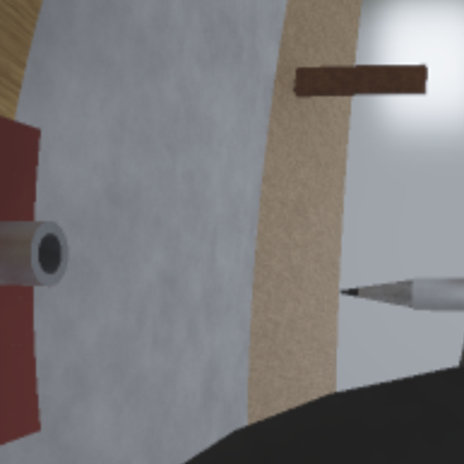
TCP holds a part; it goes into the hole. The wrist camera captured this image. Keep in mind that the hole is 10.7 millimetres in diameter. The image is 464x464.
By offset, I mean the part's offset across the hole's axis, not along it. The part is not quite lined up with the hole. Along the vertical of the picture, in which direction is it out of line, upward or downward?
Downward
